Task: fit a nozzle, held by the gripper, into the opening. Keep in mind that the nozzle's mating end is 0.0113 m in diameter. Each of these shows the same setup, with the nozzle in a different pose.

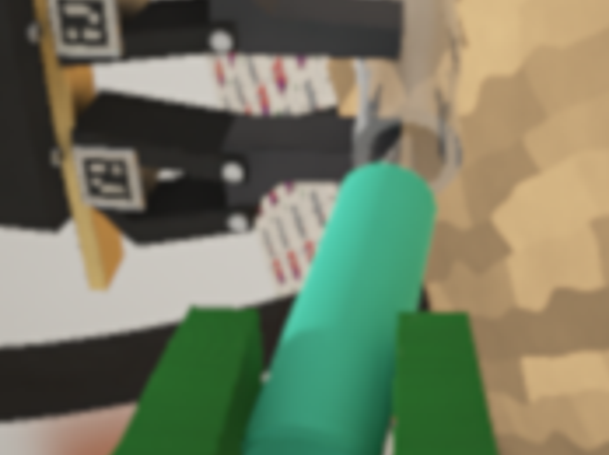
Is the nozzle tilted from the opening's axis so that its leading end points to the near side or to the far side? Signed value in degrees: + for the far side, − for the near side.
0

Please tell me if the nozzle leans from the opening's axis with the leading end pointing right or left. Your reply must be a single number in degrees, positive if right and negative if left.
8

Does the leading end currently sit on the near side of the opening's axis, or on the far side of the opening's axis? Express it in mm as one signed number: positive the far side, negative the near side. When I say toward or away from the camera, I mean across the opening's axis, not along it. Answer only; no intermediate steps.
-5
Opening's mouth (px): (407, 156)

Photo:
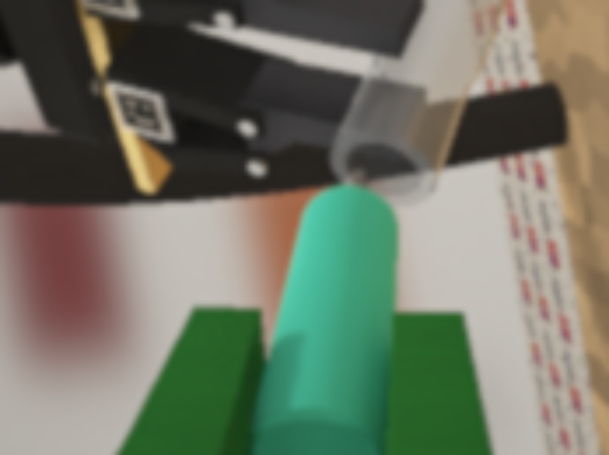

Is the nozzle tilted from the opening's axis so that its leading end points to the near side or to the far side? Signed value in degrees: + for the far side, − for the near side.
28

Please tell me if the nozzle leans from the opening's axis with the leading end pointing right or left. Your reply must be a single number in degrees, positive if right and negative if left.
-7

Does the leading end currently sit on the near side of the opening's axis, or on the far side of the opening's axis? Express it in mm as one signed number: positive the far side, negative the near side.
3
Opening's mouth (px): (382, 170)

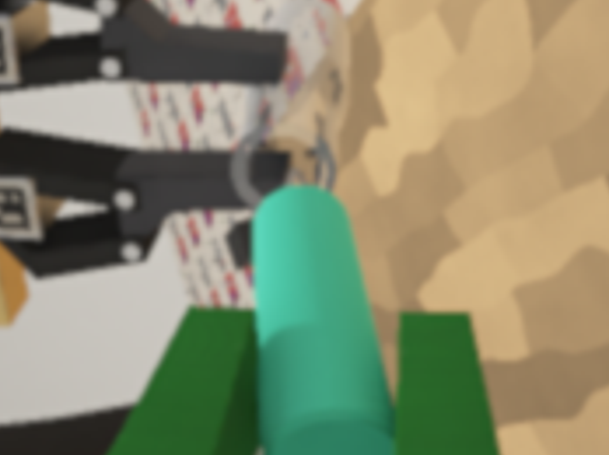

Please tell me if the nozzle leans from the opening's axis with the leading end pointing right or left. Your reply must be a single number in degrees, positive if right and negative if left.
-6

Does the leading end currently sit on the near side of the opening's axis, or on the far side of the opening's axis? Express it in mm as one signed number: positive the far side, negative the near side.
-2
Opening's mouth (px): (283, 171)

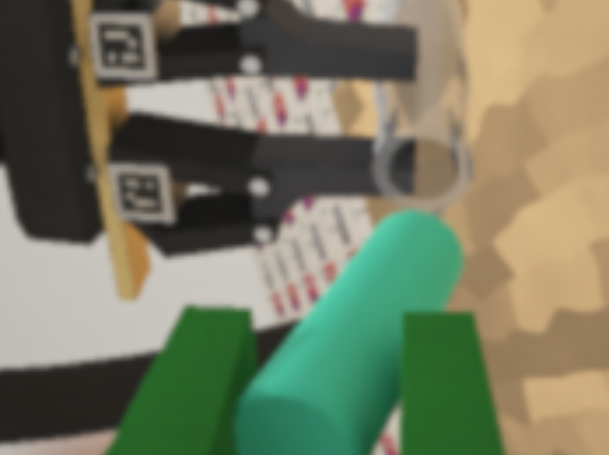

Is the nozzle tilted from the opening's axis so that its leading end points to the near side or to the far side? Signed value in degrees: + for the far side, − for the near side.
12

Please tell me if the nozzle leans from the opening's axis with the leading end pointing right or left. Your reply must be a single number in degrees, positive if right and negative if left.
13

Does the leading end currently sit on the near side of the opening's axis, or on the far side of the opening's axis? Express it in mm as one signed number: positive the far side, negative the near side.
0
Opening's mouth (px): (423, 169)

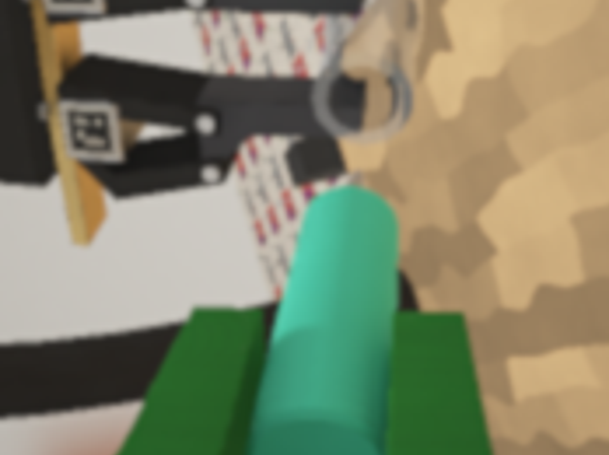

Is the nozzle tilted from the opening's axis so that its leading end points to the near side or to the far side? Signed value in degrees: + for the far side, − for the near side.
5

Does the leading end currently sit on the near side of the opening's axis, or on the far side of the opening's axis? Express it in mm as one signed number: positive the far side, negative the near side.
8
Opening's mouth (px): (362, 99)

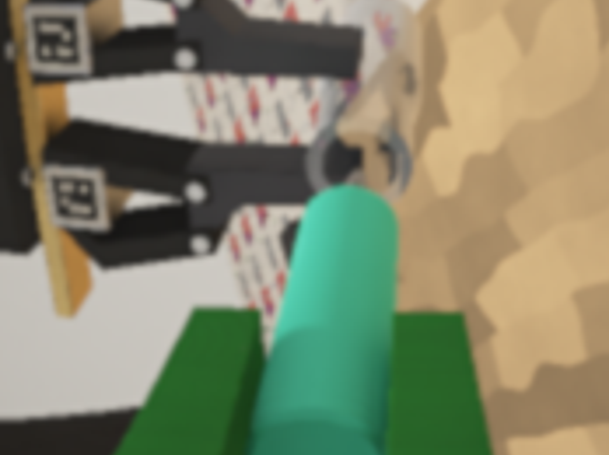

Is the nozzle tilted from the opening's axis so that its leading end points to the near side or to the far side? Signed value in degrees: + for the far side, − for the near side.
0

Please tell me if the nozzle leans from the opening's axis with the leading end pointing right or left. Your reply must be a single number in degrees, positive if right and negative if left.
0

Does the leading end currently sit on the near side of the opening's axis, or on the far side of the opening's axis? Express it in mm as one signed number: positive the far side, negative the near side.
0
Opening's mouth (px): (359, 165)
